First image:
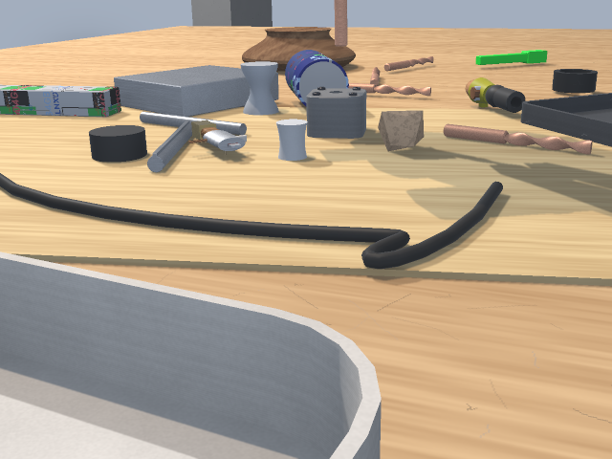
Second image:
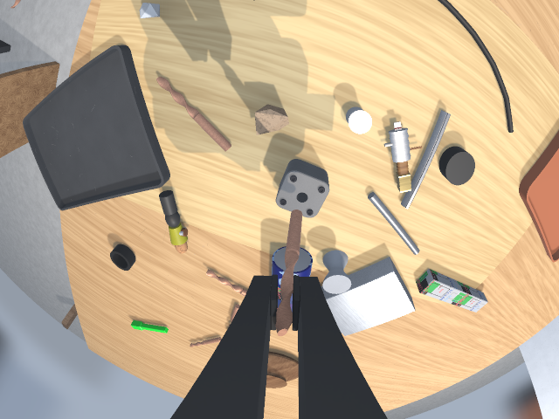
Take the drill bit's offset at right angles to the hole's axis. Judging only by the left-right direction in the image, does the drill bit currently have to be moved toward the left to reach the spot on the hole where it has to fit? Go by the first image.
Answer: Yes
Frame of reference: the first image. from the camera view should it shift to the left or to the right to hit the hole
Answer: to the left
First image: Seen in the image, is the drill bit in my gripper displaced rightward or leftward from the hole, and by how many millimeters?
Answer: Rightward, 2.7 mm
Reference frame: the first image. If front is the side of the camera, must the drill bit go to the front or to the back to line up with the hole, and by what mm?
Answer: To the back, 2.3 mm.
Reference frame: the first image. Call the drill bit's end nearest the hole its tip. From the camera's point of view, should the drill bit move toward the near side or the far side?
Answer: Toward the far side.
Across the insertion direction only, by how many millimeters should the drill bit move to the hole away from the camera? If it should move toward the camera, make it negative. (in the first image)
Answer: +2.3 mm
